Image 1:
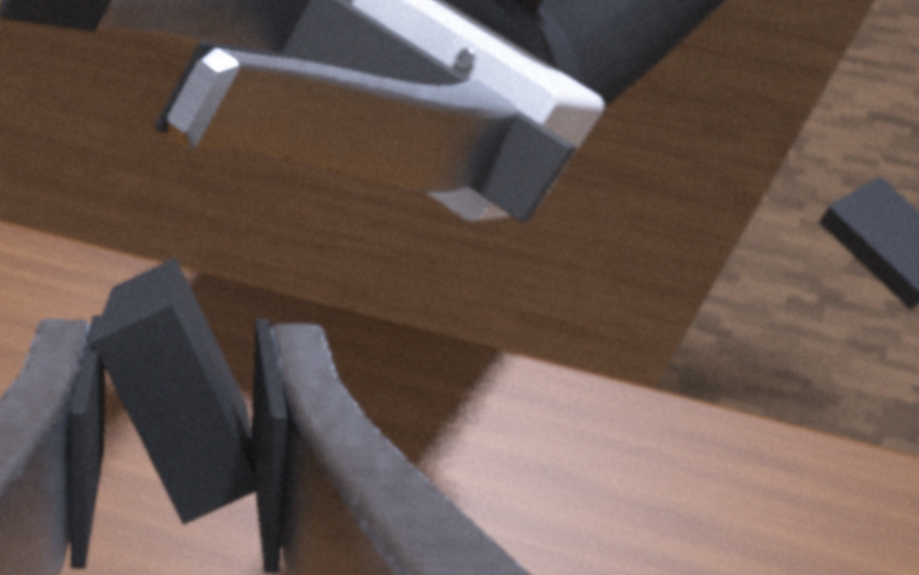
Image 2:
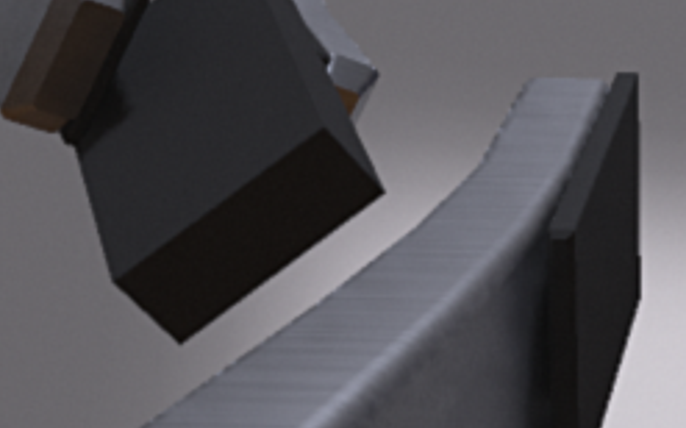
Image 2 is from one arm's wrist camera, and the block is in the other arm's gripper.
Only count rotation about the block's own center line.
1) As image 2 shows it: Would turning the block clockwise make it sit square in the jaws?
no
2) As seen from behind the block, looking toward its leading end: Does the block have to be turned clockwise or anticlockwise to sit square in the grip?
clockwise
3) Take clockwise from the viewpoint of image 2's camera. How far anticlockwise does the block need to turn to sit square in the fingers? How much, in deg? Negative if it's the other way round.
27
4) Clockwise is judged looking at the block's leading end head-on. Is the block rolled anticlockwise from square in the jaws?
no
